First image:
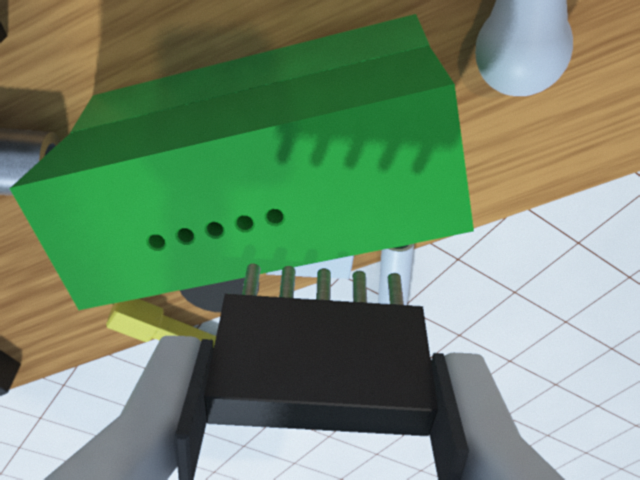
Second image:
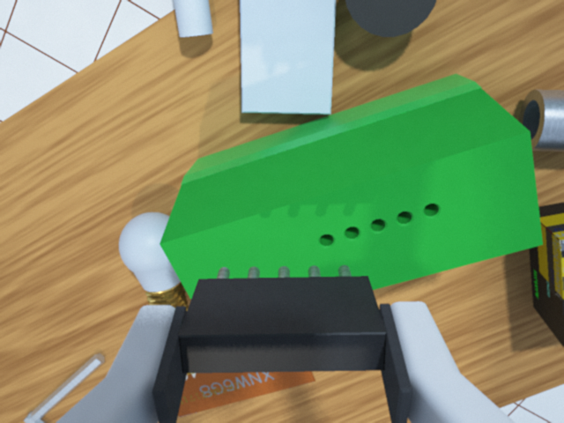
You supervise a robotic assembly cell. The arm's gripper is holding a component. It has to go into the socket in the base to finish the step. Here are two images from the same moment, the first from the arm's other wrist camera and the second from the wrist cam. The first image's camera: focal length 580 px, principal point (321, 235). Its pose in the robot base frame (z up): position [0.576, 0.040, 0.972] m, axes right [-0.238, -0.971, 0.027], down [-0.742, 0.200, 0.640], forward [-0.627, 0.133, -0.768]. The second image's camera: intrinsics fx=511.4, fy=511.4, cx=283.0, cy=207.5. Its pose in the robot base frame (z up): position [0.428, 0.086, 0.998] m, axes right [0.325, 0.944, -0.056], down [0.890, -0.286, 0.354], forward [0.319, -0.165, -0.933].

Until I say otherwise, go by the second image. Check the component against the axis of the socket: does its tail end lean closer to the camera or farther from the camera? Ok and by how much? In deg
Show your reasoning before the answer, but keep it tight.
Leading end at (284, 271)
30 mm back along its center line: (282, 334)
If it were straight, that would be at (284, 355)
The difference has a component of 19.4 px closer to the camera
At about 3.45 px/mm, that's 19.4 / 3.45 = 5.6 mm
Its tail end leans asin(5.6 / 30) = 11° that way, so its leading end points farther from the camera
Final answer: 11° closer
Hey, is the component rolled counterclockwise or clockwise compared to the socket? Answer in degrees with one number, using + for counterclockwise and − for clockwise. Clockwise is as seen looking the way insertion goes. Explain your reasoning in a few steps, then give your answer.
Across its leading end, its midline runs from (218, 272) to (349, 270)
Matched to the socket, that would run from (223, 290) to (346, 251)
So it's rolled about 18° clockwise
Final answer: -18
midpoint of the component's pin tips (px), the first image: (324, 272)
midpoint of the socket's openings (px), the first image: (214, 229)
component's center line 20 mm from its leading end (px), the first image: (322, 343)
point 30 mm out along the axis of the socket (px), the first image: (190, 300)
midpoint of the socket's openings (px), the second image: (378, 226)
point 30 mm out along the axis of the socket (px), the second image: (397, 291)
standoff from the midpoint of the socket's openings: 18.8 mm
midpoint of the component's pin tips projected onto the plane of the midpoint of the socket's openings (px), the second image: (283, 233)
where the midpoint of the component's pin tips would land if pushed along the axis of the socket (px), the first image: (324, 231)
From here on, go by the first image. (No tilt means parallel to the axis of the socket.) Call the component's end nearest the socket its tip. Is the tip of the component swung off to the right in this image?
No.
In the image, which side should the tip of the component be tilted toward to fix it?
Right
